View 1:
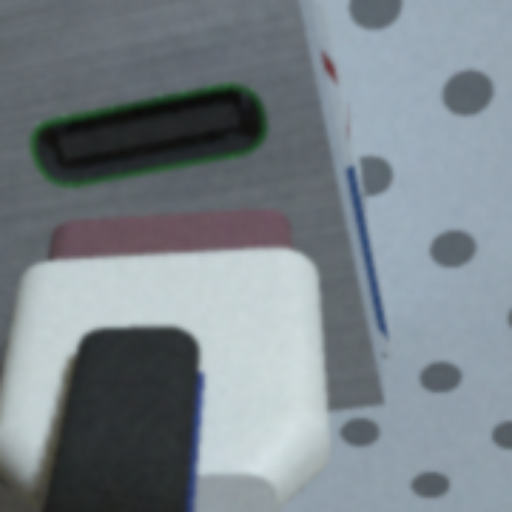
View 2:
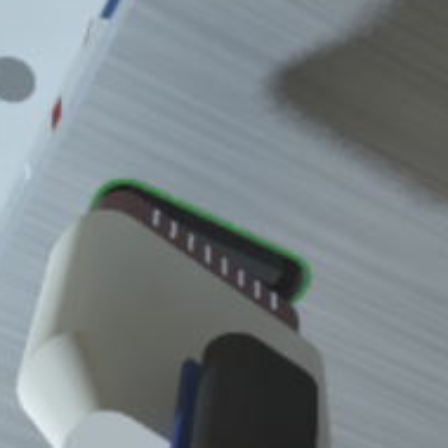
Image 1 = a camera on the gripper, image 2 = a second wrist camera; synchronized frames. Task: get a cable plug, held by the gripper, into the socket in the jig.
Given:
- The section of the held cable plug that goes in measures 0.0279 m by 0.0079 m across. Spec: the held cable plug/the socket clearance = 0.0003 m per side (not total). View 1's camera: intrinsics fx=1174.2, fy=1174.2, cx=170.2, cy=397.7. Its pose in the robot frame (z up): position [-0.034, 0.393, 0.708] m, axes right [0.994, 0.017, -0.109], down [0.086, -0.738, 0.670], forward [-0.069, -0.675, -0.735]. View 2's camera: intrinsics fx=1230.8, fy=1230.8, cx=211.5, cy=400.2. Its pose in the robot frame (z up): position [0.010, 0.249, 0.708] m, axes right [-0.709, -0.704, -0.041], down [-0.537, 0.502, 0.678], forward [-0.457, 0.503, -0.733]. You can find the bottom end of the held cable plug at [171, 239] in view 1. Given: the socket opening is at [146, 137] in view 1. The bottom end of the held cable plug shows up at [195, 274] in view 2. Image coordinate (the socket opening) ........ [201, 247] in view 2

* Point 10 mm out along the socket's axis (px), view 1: [136, 180]
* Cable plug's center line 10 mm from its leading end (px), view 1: [167, 298]
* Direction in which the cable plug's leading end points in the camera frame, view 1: [0.04, -0.74, 0.67]
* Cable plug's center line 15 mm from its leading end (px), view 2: [189, 347]
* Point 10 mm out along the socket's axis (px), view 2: [197, 296]
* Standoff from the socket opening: 14 mm
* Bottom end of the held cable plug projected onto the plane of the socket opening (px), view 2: [201, 203]
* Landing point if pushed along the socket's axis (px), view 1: [183, 173]

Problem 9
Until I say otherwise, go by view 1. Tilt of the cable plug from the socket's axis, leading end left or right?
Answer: Left

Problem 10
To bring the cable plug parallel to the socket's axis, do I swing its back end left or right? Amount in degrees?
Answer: Left, 5°

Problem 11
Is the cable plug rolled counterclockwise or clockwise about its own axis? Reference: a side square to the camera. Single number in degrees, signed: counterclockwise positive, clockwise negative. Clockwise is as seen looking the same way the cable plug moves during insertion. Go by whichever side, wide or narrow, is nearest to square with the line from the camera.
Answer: 9

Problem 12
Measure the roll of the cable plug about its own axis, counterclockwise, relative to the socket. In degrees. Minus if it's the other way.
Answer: -10

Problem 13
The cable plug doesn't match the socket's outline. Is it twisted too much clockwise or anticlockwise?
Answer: clockwise

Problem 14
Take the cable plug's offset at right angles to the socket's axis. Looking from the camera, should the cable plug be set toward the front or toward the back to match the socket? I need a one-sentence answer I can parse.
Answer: It should be set toward the front.

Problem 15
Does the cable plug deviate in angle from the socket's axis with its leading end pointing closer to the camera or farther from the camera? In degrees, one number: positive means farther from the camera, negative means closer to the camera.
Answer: -4

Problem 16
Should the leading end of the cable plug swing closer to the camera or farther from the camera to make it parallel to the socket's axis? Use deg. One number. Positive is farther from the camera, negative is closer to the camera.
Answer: 4
